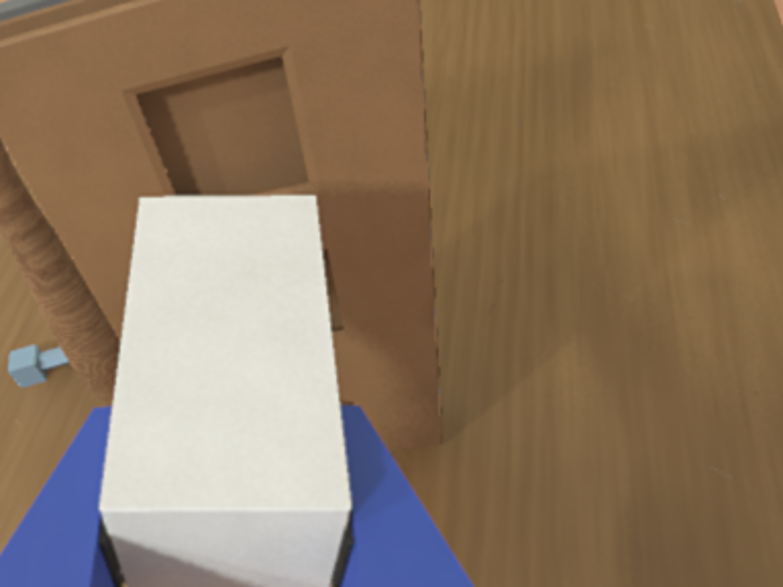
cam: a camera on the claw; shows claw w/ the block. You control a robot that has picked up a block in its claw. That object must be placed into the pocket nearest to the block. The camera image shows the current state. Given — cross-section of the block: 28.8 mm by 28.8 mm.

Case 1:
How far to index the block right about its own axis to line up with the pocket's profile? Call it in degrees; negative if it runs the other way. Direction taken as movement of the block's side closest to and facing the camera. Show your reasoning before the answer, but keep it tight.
Across its tip, its midline runs from [149, 262] to [308, 261]
Matched to the pocket, that would run from [153, 277] to [307, 245]
So it's rolled about 14° right
So: -14
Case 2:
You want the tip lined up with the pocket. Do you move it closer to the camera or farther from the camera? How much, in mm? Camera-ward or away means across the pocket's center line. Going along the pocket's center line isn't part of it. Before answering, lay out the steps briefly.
Tip at [228, 261], pocket at [226, 144]
Gap along the axis ≈ 39.0 mm
Pushed straight in, it lands at [229, 138]
Its miss has a component of 6.0 px closer to the camera
Scale that way ≈ 4.15 px/mm
Offset = 6.0 / 4.15 = 1.4 mm
So: 1.4 mm farther
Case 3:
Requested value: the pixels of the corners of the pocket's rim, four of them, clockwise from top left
[134, 97], [282, 58], [309, 187], [181, 215]
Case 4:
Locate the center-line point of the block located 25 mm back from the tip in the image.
[228, 368]
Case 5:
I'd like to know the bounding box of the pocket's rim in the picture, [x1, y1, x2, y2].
[134, 58, 309, 215]
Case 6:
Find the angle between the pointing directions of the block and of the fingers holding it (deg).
0
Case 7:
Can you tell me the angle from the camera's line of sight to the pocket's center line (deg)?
33
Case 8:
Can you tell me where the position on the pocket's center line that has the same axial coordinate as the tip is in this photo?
[225, 267]
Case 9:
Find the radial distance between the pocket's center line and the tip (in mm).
1.6
